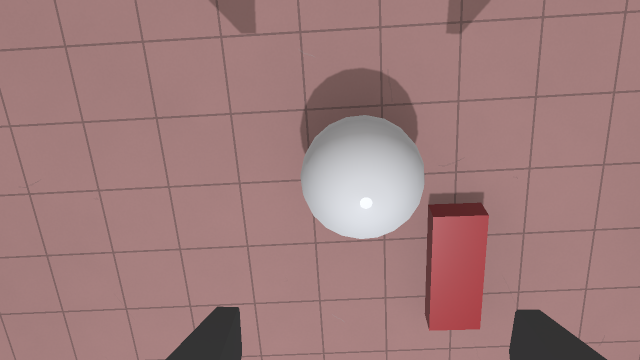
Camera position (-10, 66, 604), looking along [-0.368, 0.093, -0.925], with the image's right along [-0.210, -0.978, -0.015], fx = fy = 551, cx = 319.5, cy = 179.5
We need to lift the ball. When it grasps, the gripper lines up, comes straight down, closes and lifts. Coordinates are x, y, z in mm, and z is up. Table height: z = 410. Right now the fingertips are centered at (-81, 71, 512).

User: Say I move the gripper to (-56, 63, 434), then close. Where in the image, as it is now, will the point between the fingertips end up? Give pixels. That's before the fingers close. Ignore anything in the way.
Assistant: (369, 106)

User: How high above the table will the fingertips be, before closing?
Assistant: 24 mm

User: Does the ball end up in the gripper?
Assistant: No.

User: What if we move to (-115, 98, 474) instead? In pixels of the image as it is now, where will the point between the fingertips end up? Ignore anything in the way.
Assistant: (295, 354)

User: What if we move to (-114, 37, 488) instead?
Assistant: (518, 350)

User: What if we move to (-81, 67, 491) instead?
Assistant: (387, 270)
